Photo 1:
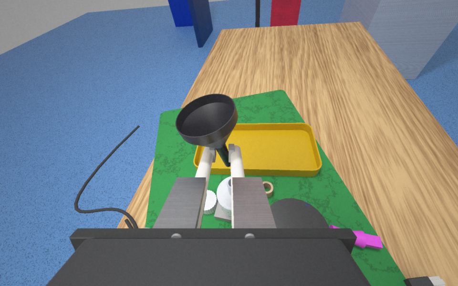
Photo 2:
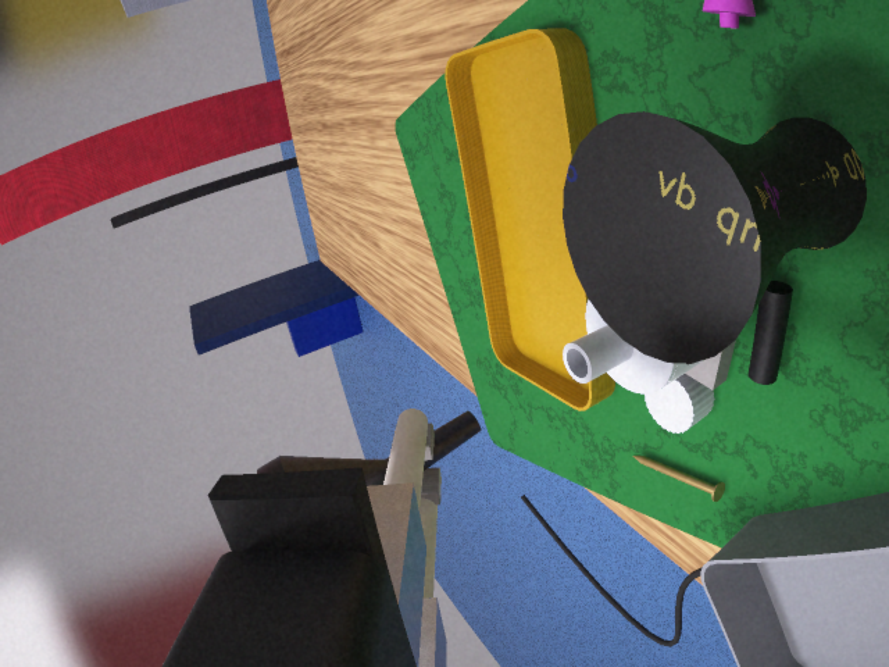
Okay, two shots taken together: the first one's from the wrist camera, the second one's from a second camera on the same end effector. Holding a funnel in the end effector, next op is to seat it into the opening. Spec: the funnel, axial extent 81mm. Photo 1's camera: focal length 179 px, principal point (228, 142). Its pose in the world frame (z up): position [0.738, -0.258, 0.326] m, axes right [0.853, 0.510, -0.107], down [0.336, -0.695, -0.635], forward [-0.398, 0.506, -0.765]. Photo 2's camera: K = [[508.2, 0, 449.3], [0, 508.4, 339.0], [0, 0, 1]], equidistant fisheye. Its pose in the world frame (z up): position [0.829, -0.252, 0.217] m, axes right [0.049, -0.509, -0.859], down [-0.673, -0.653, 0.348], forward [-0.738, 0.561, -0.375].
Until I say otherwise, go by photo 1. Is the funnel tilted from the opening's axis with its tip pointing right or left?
Right

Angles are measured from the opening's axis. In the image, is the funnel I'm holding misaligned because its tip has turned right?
Yes

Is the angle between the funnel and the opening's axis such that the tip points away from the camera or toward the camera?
Toward

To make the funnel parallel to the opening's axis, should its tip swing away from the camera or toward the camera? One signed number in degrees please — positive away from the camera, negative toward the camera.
2

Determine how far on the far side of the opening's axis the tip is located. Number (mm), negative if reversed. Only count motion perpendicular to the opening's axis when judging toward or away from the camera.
-5

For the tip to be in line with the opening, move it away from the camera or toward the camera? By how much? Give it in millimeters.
Away, 5 mm

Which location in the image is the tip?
(228, 163)

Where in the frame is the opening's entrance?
(233, 182)

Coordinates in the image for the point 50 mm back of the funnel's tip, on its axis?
(215, 136)

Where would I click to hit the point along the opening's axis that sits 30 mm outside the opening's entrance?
(231, 172)

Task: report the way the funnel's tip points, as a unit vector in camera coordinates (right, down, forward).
[0.26, 0.62, 0.74]

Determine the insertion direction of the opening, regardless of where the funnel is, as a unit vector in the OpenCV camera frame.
[0.11, 0.64, 0.77]

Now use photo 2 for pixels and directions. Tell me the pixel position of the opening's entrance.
(576, 363)

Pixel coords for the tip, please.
(473, 420)

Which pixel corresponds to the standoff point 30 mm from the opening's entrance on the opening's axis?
(524, 389)

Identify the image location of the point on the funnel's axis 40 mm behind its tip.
(388, 475)

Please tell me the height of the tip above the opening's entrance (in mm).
59 mm

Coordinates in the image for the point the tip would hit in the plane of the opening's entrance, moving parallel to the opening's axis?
(584, 366)

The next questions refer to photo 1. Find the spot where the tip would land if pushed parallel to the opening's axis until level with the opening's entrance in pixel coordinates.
(233, 185)

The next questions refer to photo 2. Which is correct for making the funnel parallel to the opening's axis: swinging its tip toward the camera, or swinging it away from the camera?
Away

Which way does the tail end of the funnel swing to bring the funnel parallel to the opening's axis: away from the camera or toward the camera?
Toward

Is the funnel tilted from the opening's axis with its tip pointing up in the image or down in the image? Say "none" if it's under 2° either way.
Up

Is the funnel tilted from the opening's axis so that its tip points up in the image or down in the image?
Up
